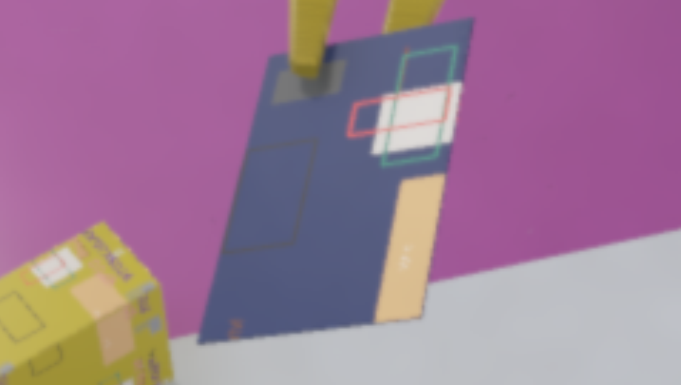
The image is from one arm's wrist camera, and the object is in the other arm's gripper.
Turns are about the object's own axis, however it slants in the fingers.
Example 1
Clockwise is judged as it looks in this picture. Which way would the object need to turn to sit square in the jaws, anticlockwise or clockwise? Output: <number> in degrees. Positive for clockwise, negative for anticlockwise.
23
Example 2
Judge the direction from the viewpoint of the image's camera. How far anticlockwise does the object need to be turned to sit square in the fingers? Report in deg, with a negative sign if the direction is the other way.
-23
